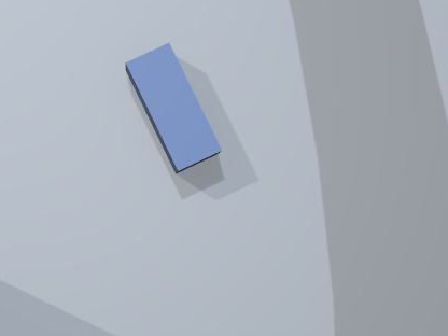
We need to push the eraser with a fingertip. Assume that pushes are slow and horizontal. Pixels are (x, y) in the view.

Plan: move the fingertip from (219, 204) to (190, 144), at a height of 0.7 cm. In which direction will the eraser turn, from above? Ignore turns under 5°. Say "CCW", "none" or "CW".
none
